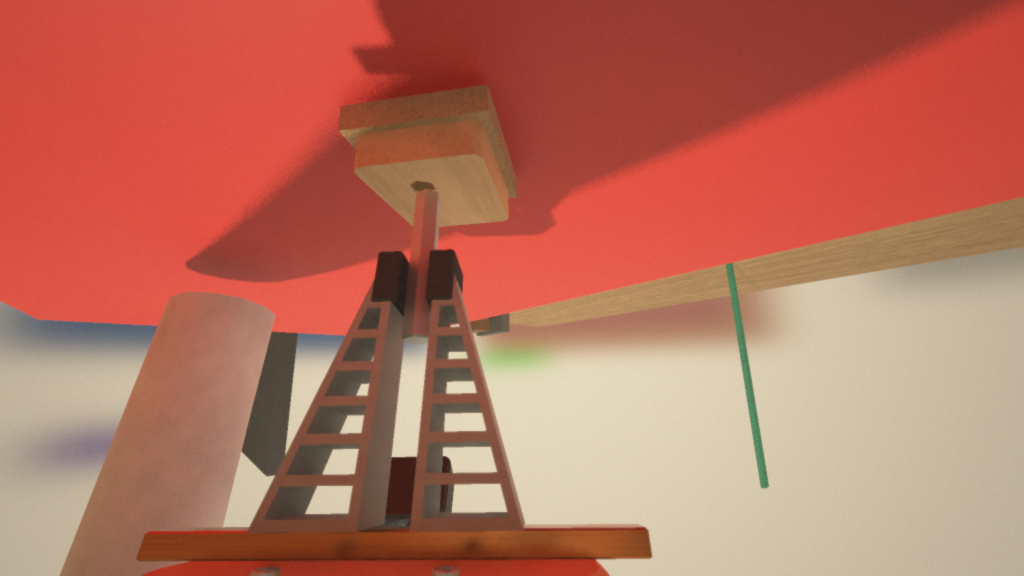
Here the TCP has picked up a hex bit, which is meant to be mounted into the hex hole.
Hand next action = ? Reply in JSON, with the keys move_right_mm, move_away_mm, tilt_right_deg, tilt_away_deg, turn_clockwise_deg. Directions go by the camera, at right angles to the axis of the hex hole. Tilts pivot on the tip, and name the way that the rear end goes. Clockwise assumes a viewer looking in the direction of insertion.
{"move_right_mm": -2.3, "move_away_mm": 9.4, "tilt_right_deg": 3, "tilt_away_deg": 13, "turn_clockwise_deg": -7}
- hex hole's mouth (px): (422, 187)
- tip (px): (428, 196)
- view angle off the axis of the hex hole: 63°
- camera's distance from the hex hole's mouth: 15.8 cm
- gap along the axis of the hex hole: 8.0 mm
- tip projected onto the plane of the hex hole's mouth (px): (429, 175)
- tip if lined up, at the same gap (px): (422, 206)
